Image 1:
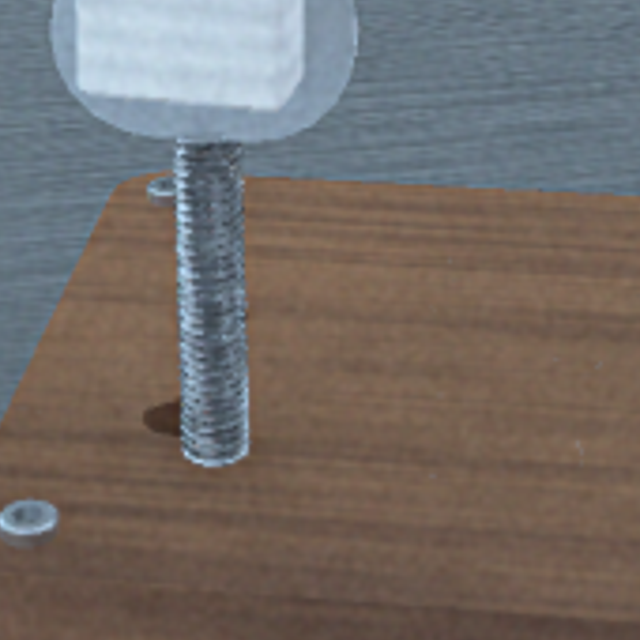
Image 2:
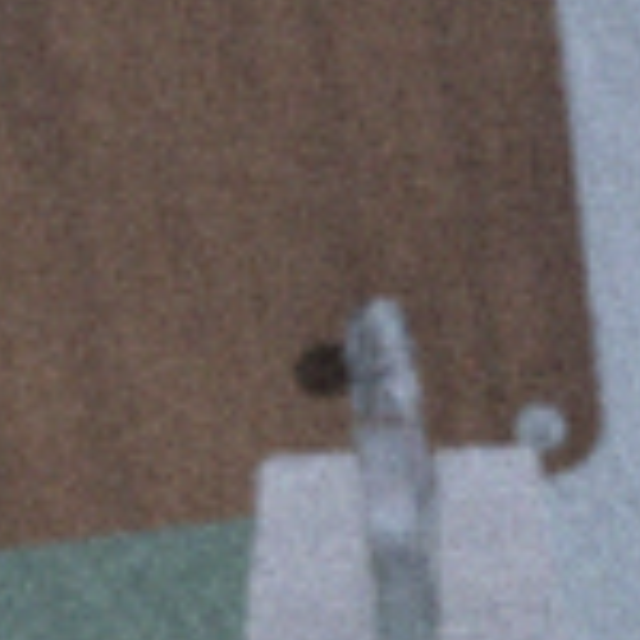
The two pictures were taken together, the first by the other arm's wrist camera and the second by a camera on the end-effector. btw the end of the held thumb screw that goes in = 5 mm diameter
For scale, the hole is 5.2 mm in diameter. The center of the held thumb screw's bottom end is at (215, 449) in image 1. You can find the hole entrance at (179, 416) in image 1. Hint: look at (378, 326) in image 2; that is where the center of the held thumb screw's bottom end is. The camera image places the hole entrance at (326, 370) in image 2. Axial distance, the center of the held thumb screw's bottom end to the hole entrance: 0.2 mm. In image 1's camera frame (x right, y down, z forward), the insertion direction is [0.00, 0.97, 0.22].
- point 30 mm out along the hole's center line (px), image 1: (174, 38)
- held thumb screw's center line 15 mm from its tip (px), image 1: (210, 262)
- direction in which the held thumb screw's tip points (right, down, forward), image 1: [0.02, 0.97, 0.26]
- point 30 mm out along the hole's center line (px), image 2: (321, 588)
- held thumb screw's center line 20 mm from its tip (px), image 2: (391, 460)
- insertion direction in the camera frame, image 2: [-0.04, -0.45, 0.89]
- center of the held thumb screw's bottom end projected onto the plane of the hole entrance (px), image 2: (378, 325)
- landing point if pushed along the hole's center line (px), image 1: (215, 452)
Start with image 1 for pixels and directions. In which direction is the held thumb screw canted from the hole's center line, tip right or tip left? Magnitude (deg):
1° right
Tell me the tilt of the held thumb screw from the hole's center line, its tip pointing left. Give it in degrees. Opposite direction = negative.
-1
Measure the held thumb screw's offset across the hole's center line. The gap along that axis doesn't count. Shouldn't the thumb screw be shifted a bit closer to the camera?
No
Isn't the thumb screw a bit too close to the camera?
Yes
